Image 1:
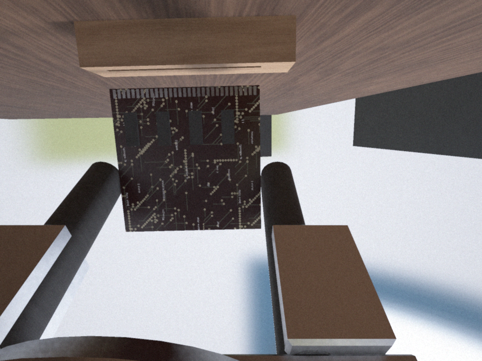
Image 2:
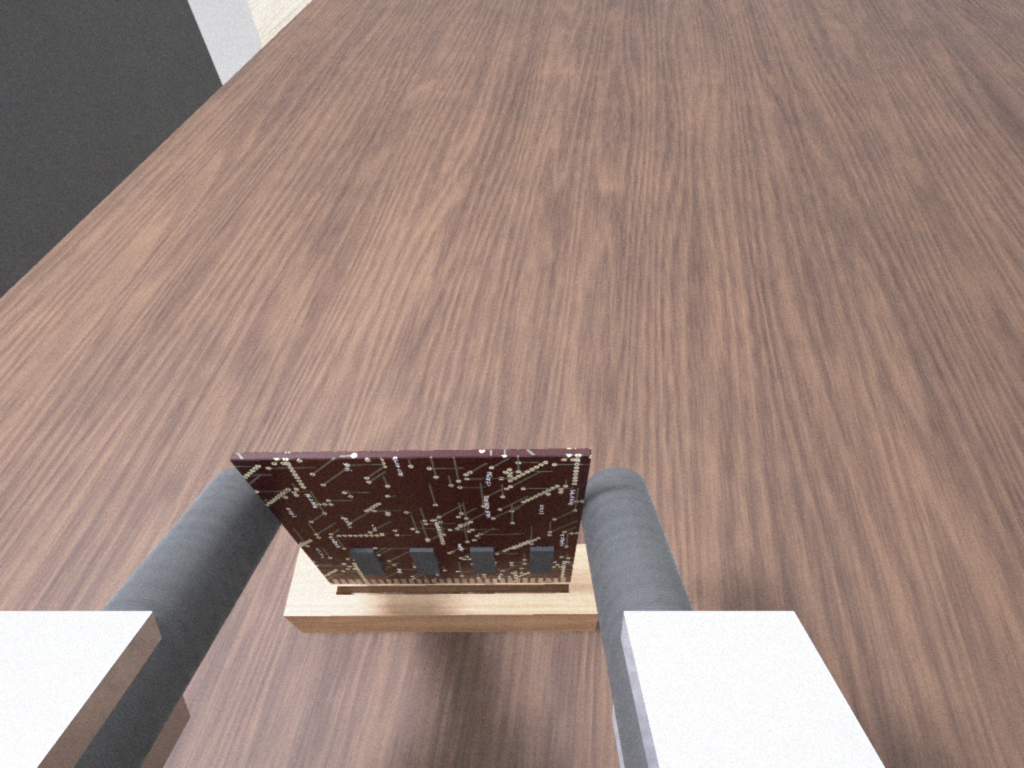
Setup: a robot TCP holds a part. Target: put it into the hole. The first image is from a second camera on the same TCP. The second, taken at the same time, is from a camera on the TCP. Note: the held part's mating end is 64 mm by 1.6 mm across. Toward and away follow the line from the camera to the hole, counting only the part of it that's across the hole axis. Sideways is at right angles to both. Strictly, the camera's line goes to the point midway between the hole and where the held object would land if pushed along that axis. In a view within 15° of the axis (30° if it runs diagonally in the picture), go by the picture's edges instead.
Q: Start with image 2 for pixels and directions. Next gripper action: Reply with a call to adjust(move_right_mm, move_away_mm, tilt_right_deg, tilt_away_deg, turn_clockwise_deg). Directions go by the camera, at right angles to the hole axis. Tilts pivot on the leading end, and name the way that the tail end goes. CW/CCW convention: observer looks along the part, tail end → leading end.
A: adjust(-0.2, 0.3, 0, 0, 0)
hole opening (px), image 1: [184, 68]
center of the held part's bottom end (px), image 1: [184, 87]
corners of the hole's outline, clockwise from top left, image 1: [107, 70], [260, 66], [260, 67], [110, 71]
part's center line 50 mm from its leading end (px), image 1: [191, 200]
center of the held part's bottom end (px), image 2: [450, 580]
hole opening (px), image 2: [452, 589]
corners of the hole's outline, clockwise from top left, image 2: [338, 585], [567, 584], [568, 593], [336, 595]
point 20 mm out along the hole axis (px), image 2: [443, 562]
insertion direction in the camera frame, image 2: [0.02, 0.62, 0.78]
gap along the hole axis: 0.0075 m
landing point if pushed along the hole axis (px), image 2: [453, 590]
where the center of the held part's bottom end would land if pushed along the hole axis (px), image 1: [183, 68]
